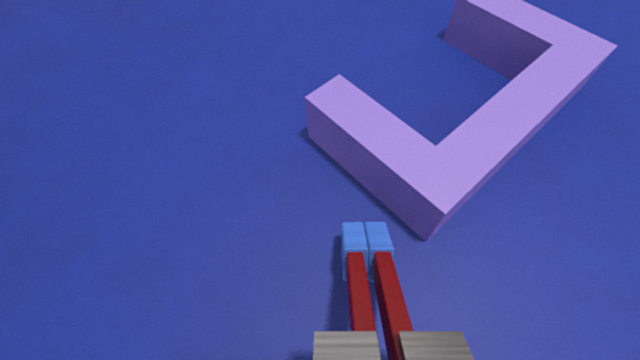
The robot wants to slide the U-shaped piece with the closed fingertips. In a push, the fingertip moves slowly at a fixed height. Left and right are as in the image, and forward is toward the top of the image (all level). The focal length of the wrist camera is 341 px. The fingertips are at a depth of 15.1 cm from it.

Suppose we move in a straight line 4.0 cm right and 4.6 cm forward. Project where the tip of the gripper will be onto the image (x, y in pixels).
[436, 151]

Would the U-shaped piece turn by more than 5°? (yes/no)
no
